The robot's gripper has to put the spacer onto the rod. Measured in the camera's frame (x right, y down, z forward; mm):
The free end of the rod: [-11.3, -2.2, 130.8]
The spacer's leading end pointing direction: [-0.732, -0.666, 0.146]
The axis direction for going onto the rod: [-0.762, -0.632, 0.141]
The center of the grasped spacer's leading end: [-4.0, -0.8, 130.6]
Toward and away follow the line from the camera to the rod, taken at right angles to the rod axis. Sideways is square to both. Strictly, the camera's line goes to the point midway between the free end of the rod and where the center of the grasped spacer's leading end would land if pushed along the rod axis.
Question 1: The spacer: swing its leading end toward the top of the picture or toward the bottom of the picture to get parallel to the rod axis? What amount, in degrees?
down, 3°
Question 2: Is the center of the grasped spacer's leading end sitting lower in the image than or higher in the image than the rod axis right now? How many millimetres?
higher, 3.6 mm
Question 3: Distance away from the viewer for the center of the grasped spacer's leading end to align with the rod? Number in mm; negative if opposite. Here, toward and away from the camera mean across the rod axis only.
-0.6
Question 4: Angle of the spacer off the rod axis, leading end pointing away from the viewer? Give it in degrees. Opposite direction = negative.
0
